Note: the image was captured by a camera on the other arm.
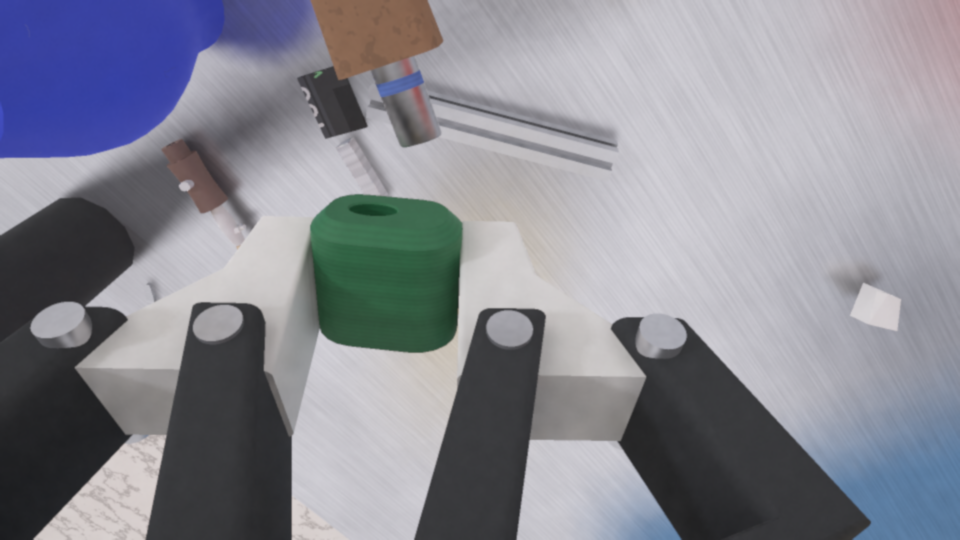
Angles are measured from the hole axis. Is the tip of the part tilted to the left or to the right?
The tip is tilted to the right.

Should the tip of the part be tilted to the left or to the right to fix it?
The tip should be tilted to the left.

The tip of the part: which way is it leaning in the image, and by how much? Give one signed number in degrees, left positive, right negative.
-21°

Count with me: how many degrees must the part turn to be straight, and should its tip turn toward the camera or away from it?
4 degrees, away from the camera.

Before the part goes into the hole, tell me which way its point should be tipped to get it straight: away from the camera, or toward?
Away

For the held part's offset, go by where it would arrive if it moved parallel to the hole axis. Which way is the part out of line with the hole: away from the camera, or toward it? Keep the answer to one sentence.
It is out of line toward the camera.

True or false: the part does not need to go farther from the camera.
False

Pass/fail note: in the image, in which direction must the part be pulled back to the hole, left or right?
Left

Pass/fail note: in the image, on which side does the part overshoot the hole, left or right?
Right
